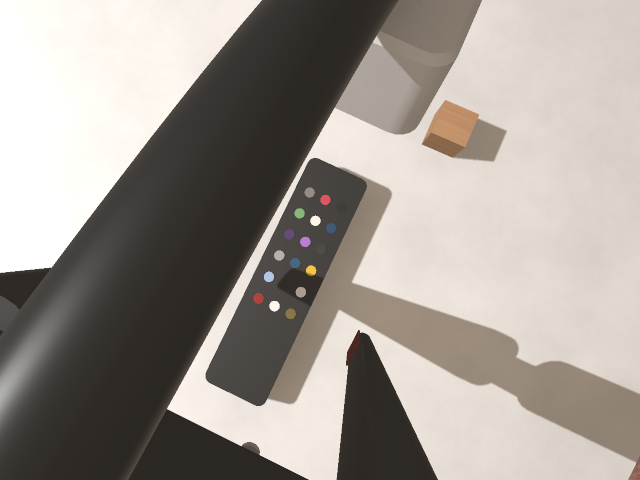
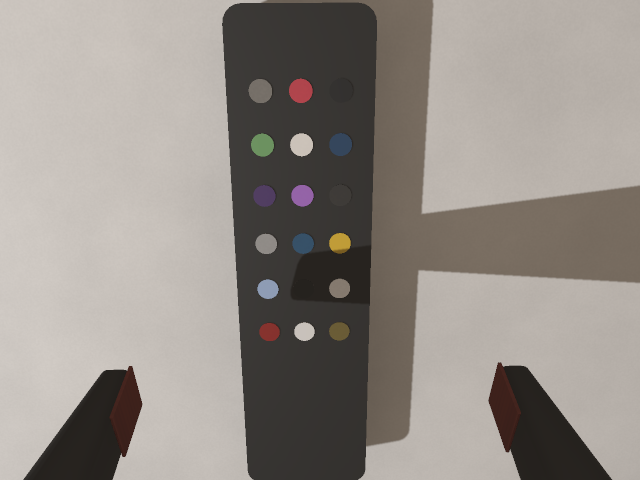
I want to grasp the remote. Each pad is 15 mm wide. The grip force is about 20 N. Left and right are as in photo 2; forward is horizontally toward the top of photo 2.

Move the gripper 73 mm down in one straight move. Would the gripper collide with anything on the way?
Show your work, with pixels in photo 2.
Path of the gripper's tip: (315, 383) to (315, 278)
Height above the table: 61 mm to -12 mm
After 60 mm, a finger hits the table at (440, 306).
Answer: Yes.
